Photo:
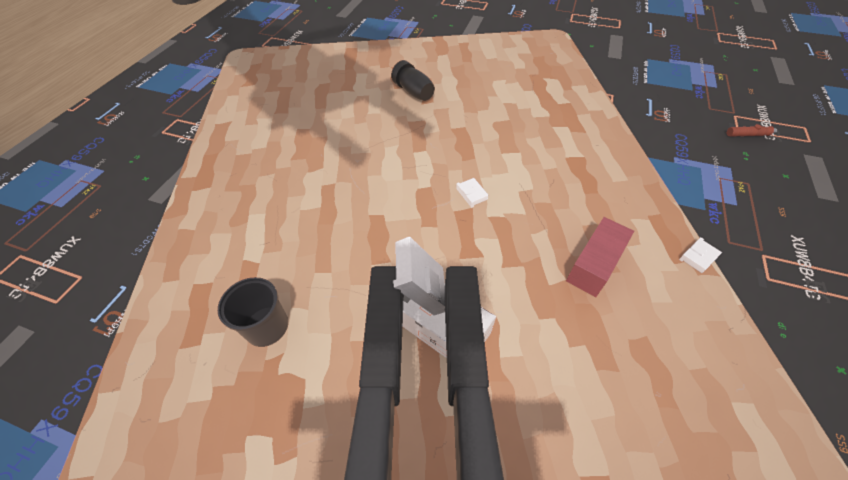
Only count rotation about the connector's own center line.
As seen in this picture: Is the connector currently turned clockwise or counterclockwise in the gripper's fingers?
counterclockwise
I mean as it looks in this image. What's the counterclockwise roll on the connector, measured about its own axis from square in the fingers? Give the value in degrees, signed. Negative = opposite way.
30
